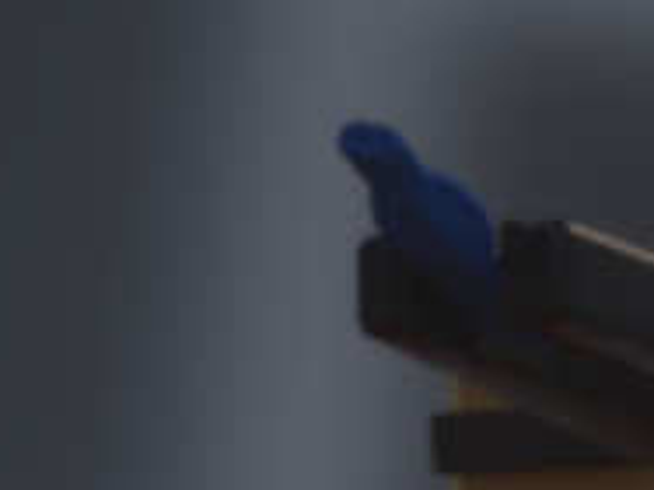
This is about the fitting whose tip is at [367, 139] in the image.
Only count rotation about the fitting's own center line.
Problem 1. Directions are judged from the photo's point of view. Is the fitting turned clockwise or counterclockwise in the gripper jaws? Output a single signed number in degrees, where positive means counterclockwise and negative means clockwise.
-17
